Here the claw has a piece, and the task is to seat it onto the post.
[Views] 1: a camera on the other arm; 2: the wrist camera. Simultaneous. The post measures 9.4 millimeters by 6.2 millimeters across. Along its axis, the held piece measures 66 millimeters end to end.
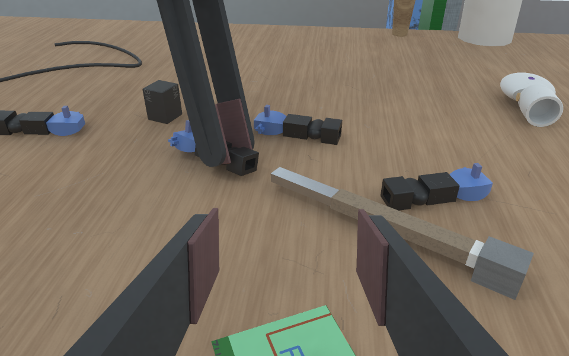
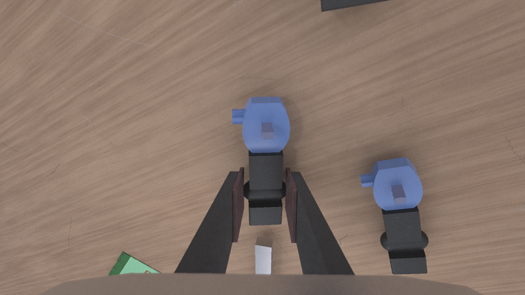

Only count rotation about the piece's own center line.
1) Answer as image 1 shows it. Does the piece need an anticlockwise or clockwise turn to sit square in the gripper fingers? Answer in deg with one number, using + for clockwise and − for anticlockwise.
-4
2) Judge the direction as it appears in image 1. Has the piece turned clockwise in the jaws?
Yes
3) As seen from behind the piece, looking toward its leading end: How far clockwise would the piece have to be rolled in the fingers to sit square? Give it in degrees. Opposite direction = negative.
+4
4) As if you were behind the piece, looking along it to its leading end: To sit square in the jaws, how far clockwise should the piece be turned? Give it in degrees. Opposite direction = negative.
+4
